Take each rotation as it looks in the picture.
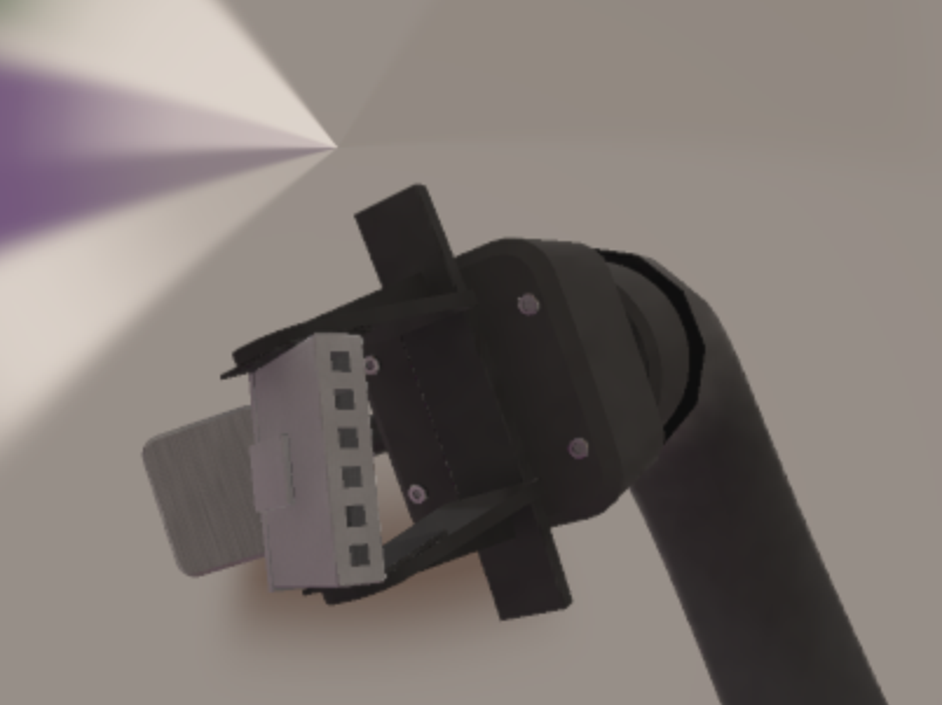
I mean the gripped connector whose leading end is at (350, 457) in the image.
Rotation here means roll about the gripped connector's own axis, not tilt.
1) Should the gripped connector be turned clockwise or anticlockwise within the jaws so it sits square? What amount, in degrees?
16.5 deg anticlockwise
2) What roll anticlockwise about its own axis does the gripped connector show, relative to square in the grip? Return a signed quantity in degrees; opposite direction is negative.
-16.5
